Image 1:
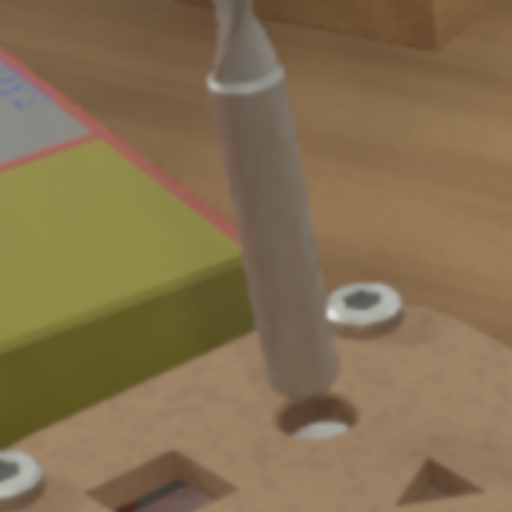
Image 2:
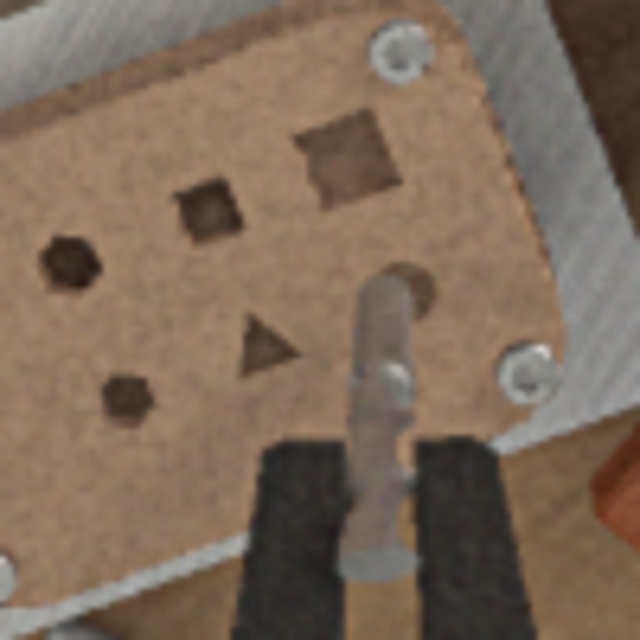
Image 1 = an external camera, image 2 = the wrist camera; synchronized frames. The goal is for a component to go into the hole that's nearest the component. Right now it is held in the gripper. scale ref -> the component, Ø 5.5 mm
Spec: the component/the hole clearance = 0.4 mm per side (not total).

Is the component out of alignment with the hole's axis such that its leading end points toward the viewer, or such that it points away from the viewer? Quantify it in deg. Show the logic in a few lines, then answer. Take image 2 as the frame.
If it were straight, the component would be seen about 19° from end-on
It's seen about 16° from end-on
Its tail end leans 19 - 16 = 3° toward the viewer, so its leading end points away from the viewer
So: 3 degrees away
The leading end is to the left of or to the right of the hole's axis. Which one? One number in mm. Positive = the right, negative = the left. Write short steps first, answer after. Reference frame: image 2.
Leading end at (384, 300), hole at (402, 296)
Gap along the axis ≈ 4.2 mm
Pushed straight in, it lands at (384, 286)
Its miss has a component of 18.0 px to the left
Scale that way ≈ 10.33 px/mm
Offset = 18.0 / 10.33 = 1.7 mm
So: -1.7
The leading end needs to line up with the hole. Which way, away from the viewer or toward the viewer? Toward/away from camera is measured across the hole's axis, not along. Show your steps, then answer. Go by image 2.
Image 2: leading end at (384, 300), hole at (402, 296)
Image 1: leading end at (304, 382), hole at (317, 414)
Let g be the gap along the axis, d the offset away from image 2's camera, and s the offset to the right in image 2
s ≈ -1.7 mm
In image 2 it looks 0.4 mm out along the axis: 0.32 g + 0.95 d + 0.01 s = 0.4
In image 1 it looks 2.5 mm out along the axis: 0.85 g + 0.11 d + 0.52 s = 2.5
Solving: g = 4.1 mm, d = -0.9 mm
So: Away
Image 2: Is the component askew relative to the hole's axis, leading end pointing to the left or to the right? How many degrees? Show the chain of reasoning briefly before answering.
Leading end at (384, 300)
50 mm back along its center line: (379, 504)
If it were straight, that would be at (378, 536)
The difference has a component of 0.3 px to the right
At about 14.09 px/mm, that's 0.3 / 14.09 = 0.0 mm
Its tail end leans asin(0.0 / 50) = 0° that way
So: 0 degrees
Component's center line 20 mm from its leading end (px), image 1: (261, 154)
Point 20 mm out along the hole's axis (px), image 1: (287, 188)
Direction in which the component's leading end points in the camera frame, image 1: [0.04, 0.83, 0.56]
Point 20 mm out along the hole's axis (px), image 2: (402, 372)
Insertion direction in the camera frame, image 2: [0.01, -0.10, 0.99]
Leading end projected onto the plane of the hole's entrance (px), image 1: (311, 428)
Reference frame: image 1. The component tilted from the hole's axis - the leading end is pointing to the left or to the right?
Right
